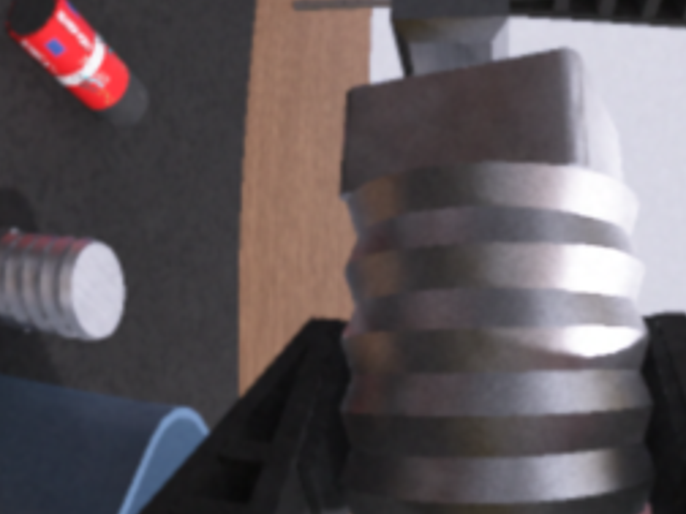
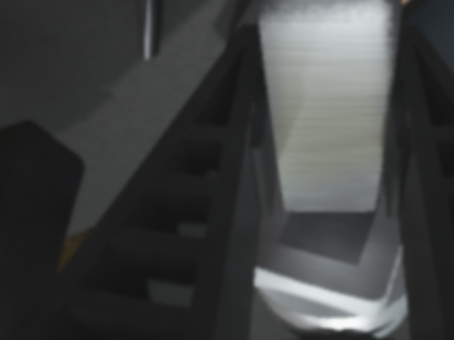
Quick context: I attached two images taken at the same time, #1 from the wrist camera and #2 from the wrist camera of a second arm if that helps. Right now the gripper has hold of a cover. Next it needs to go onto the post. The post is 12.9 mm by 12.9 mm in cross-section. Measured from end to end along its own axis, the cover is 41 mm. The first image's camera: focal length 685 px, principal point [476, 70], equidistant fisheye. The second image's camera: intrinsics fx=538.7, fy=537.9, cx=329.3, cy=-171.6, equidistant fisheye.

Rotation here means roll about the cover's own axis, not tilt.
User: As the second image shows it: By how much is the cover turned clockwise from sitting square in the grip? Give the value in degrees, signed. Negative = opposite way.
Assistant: 18
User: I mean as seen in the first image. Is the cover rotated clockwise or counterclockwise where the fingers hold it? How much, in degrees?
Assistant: Counterclockwise, 18°
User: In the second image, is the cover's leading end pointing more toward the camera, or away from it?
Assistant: Toward
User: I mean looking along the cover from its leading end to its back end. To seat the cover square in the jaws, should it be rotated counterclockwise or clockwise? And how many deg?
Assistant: Counterclockwise, 18°
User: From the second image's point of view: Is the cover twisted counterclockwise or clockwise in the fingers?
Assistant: Clockwise
